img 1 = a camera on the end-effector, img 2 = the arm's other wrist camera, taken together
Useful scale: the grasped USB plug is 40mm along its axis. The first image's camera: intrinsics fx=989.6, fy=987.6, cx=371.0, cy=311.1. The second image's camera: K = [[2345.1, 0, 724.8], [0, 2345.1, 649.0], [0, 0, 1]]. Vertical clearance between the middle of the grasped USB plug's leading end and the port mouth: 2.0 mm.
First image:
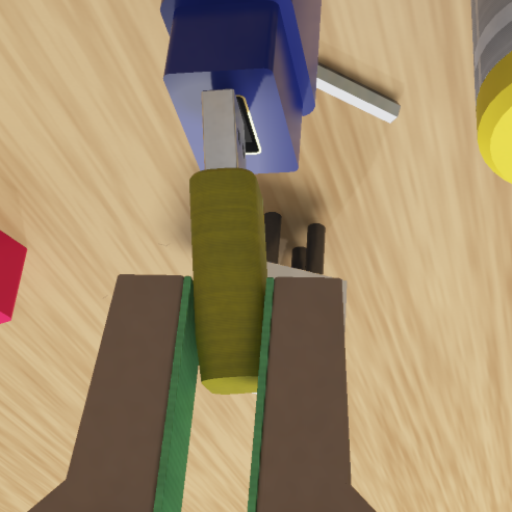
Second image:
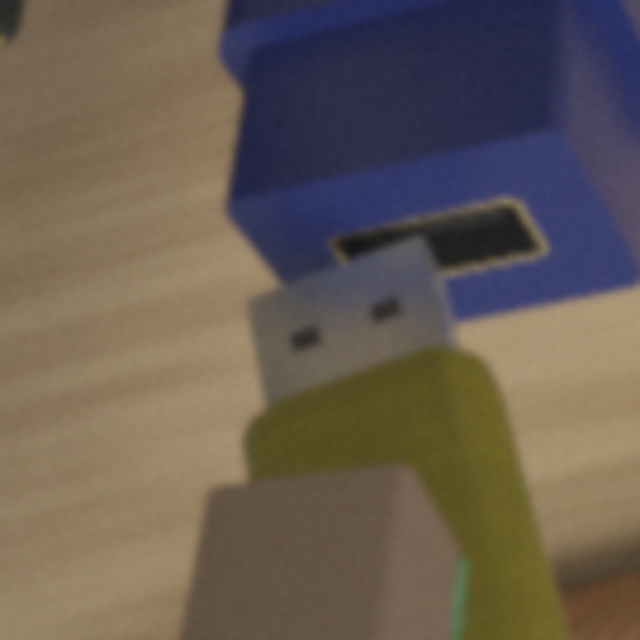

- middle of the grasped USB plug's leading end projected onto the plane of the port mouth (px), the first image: (224, 96)
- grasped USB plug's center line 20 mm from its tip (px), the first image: (229, 242)
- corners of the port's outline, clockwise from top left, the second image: (330, 239), (513, 200), (545, 251), (366, 288)
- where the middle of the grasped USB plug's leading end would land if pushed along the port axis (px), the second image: (348, 264)
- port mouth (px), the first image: (234, 126)
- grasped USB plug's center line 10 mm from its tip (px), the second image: (368, 396)
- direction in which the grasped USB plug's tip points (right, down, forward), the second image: [-0.24, -0.75, 0.61]
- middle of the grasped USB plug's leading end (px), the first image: (223, 107)
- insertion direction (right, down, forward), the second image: [0.02, -0.87, 0.50]

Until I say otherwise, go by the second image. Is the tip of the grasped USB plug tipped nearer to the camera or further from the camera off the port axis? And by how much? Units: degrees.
further, 12.1°

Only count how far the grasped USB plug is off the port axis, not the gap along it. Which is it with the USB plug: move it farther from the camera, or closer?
Move it closer to the camera, 3.2 mm.

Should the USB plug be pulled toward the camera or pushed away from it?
pulled
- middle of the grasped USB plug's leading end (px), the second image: (345, 289)
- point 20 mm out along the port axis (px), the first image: (221, 238)

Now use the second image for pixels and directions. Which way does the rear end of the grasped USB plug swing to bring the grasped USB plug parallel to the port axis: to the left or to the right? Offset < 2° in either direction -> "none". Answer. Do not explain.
left
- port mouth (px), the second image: (438, 245)
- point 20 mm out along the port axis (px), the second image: (411, 509)

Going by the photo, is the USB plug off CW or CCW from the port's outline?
It's off 6.0° CW.

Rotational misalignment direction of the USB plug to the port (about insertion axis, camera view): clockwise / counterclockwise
clockwise

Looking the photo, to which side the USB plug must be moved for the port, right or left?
Right

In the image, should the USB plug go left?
No

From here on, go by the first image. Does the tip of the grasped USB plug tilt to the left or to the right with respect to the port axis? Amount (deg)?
left, 8.7°

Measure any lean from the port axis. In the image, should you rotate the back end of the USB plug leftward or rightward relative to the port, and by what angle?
Leftward, 8.7°

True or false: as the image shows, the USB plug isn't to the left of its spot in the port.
False
